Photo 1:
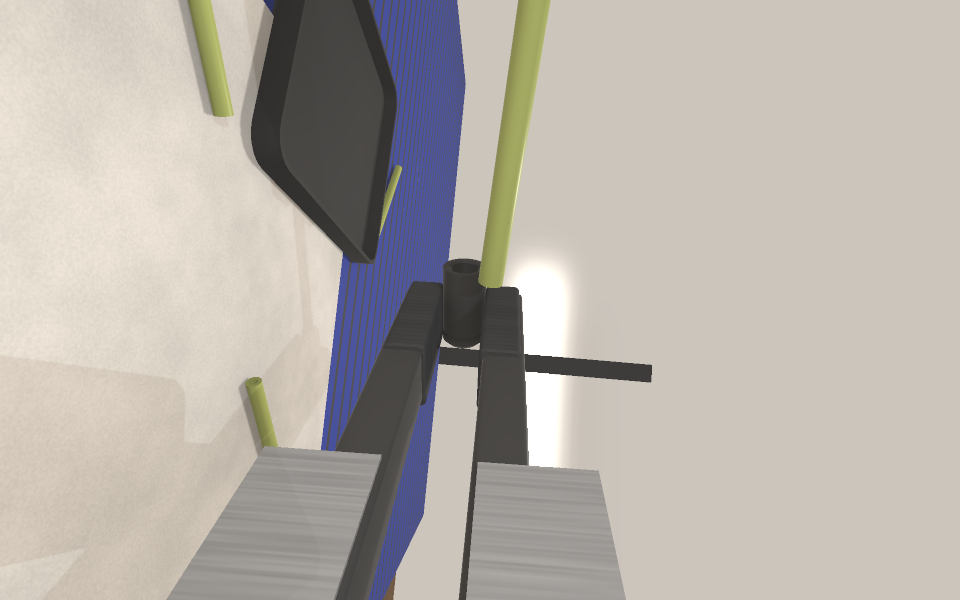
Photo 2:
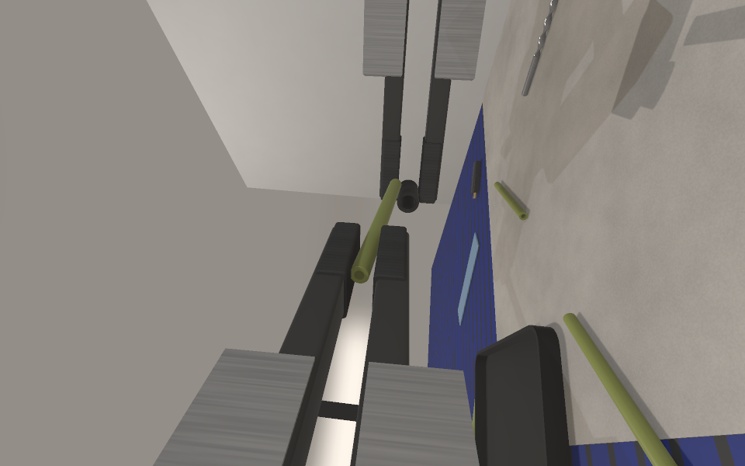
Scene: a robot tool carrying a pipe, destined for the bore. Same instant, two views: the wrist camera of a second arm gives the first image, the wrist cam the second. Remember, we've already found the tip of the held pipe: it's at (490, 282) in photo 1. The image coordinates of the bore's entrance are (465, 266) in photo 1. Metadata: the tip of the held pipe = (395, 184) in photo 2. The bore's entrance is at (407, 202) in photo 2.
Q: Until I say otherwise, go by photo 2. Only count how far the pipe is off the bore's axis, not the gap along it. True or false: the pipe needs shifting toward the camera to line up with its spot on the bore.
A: False
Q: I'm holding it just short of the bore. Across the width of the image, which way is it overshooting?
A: To the left.
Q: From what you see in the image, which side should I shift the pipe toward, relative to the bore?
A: The right
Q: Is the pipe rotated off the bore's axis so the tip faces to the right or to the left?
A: Right
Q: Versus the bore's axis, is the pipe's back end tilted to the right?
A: No
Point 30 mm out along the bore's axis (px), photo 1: (467, 156)
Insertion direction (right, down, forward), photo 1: [-0.04, 0.89, 0.45]
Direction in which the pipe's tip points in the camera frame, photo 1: [-0.13, 0.88, 0.46]
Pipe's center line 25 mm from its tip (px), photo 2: (389, 200)
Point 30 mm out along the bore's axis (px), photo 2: (407, 225)
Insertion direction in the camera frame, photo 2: [0.09, -0.44, 0.89]
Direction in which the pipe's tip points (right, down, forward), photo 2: [0.18, -0.43, 0.89]
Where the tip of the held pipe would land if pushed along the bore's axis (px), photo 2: (395, 184)
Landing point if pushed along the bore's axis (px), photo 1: (490, 284)
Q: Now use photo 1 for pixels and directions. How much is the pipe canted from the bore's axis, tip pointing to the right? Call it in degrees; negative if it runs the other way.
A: -5
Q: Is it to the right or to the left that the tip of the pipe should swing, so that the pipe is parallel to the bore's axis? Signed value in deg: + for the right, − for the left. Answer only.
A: 5
